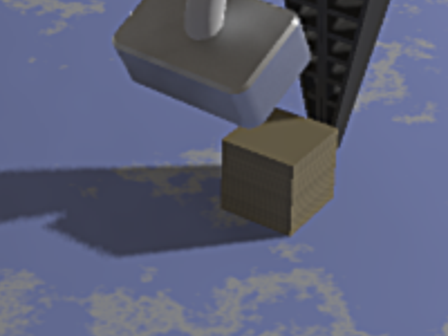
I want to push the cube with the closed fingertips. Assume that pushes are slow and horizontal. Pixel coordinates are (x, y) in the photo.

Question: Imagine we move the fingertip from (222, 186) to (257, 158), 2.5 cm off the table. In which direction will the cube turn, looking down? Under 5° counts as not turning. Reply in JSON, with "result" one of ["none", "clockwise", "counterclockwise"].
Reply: {"result": "clockwise"}
